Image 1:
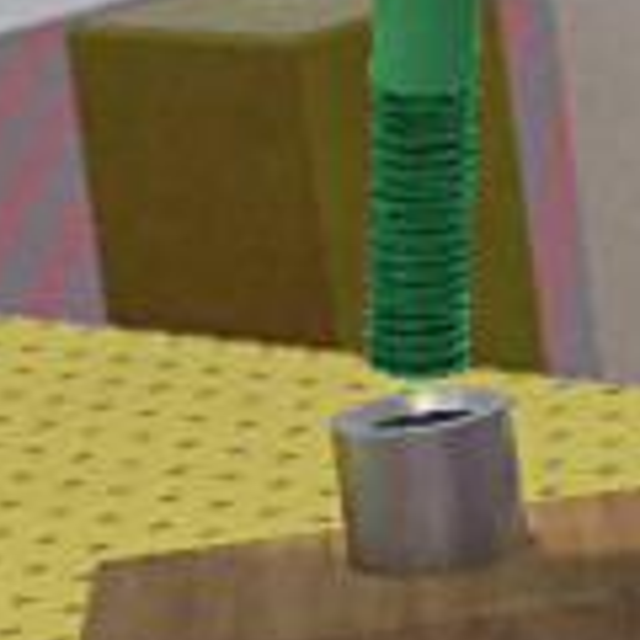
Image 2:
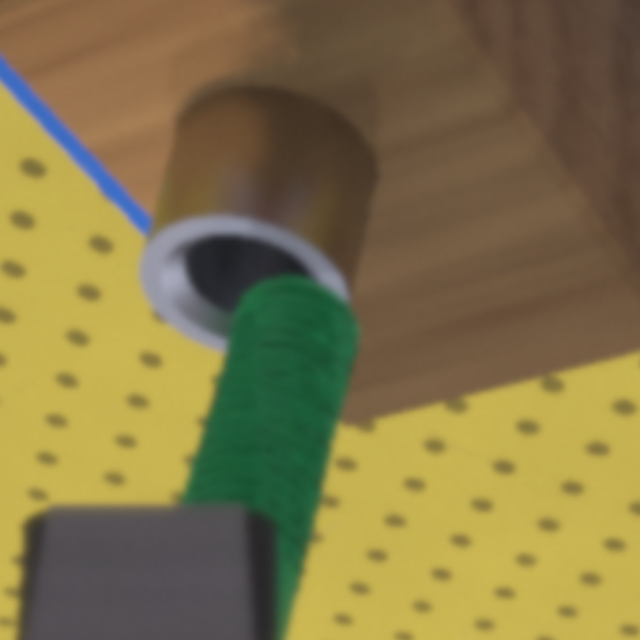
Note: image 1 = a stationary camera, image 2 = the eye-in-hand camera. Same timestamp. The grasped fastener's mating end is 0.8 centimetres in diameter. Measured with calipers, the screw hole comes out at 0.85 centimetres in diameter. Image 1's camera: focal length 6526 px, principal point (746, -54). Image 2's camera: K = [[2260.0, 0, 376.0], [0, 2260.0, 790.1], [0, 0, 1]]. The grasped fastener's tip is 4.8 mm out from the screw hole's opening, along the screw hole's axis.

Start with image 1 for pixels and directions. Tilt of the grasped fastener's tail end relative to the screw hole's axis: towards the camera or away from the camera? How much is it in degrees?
7° towards
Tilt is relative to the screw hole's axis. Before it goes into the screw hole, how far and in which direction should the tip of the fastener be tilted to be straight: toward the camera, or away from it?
7° toward the camera
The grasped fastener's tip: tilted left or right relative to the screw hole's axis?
left
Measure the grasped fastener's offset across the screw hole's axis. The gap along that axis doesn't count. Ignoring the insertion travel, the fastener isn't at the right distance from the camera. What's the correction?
Move it farther from the camera.
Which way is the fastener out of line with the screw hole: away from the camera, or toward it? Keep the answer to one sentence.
It is out of line toward the camera.
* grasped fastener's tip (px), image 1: (415, 364)
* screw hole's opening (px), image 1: (419, 409)
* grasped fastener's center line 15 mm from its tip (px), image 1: (421, 170)
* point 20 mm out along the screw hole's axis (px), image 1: (383, 150)
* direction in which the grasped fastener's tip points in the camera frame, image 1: [-0.04, 0.96, 0.27]
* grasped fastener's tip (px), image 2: (299, 324)
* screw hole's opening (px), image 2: (243, 291)
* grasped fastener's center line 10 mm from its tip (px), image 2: (269, 432)
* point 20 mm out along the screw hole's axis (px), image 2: (180, 547)
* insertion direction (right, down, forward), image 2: [0.16, -0.88, 0.45]
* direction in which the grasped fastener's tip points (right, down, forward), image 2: [0.15, -0.77, 0.62]
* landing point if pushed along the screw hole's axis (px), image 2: (312, 265)
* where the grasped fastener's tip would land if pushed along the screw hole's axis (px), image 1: (424, 426)
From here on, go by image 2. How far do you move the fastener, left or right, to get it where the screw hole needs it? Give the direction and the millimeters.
3.9 mm left
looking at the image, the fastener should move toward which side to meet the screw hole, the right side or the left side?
the left side
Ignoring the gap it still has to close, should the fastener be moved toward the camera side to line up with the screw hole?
No
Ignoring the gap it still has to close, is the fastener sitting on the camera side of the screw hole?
Yes
